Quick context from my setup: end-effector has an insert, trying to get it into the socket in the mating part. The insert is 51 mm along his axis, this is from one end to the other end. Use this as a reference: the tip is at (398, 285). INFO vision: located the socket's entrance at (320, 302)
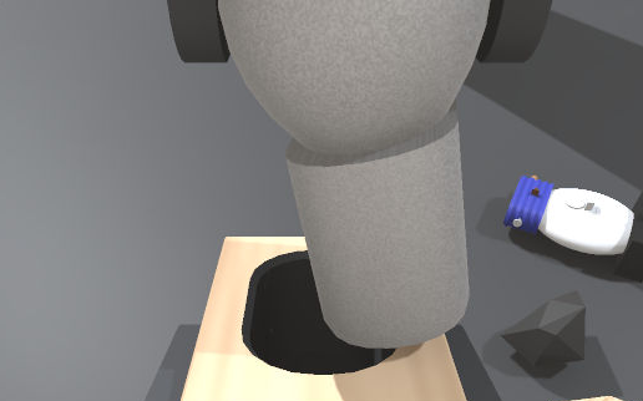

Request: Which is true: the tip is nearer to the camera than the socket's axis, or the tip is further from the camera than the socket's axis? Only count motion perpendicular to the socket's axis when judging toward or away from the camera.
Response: Further

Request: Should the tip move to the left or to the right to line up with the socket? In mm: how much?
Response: Left, 10.5 mm

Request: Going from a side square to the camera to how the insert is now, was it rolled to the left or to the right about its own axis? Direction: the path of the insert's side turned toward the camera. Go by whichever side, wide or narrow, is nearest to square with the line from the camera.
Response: Left

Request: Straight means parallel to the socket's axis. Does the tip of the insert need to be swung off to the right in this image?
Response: No.

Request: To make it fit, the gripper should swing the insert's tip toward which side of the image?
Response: Left

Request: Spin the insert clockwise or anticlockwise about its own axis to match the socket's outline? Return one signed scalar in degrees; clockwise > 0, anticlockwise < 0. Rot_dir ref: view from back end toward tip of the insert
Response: -9

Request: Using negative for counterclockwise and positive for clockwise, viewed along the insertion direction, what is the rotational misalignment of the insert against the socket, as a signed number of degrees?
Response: +9°
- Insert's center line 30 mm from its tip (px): (363, 44)
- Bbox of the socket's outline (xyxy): [249, 252, 393, 369]
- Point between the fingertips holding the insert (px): (352, 58)
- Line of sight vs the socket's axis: 59 deg
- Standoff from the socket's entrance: 2.5 mm
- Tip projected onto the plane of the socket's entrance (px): (396, 301)
